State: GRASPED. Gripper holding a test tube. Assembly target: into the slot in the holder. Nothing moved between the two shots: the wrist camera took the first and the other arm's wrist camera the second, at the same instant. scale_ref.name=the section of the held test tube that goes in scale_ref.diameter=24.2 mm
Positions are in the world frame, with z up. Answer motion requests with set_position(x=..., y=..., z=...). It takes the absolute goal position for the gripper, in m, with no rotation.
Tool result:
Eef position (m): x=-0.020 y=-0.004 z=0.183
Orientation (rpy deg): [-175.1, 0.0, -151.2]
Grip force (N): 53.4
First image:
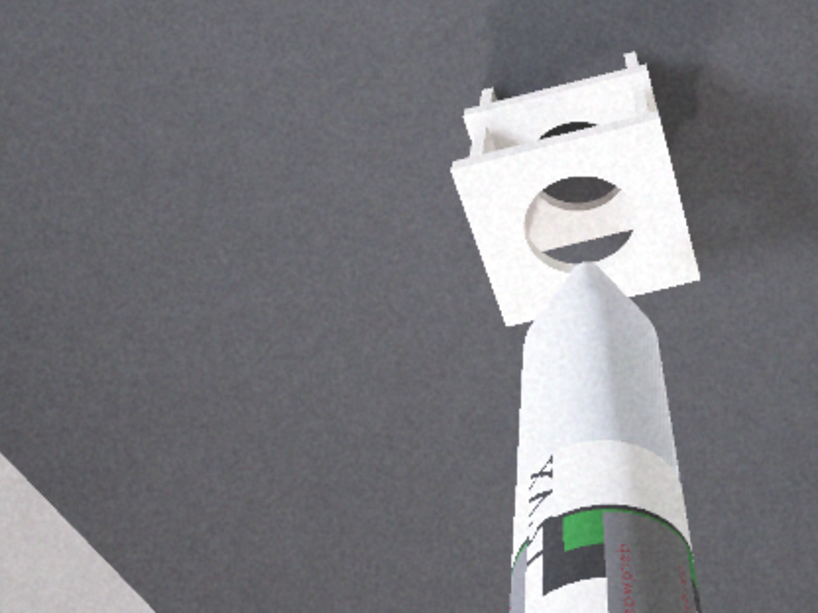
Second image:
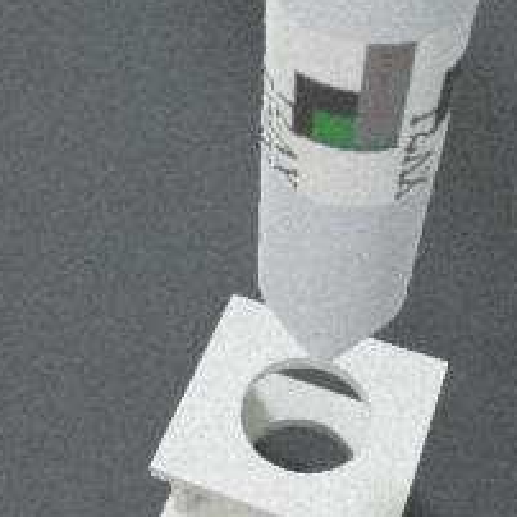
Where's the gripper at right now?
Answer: x=-0.020 y=-0.004 z=0.183
